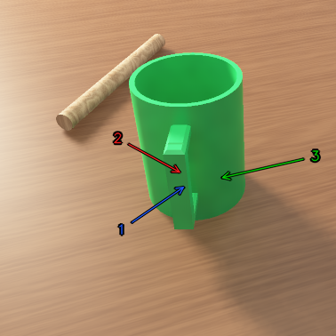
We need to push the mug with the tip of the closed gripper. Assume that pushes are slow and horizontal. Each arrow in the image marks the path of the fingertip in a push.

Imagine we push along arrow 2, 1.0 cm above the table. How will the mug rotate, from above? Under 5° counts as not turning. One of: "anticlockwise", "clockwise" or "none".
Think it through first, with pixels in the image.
The push goes from (128, 144) to (179, 172).
In the image, it goes mostly right.
The center of mass is at (191, 148). Projected to the push's height, it's at (195, 181).
The push's line passes through the center of mass.
Pushing right, through the center of mass, slides it with almost no turn.
Answer: none
